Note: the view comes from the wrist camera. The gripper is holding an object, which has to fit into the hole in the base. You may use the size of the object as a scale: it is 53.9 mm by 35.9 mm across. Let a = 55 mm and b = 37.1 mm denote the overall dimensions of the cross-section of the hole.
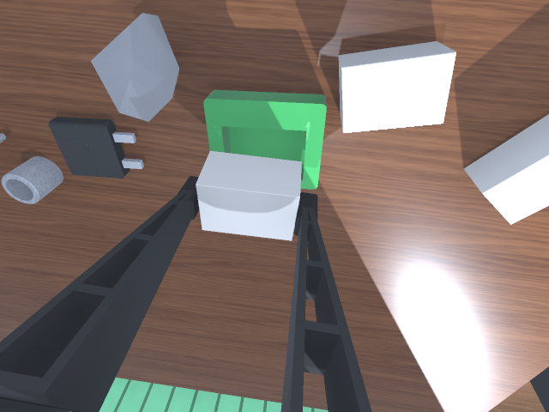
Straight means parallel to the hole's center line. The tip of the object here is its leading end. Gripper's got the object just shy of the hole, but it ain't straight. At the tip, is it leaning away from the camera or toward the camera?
Toward
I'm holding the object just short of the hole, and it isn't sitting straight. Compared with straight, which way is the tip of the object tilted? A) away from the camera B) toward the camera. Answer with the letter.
B
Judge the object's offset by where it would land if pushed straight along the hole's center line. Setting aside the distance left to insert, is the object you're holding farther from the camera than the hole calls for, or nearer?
Farther
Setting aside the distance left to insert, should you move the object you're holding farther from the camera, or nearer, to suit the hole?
Nearer
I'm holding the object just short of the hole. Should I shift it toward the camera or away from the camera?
I should shift it toward the camera.
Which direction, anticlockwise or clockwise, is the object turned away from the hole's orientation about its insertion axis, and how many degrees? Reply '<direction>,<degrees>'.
clockwise,5
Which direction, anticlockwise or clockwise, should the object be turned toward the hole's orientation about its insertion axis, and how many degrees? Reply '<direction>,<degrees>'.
anticlockwise,5
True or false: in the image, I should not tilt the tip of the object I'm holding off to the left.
True
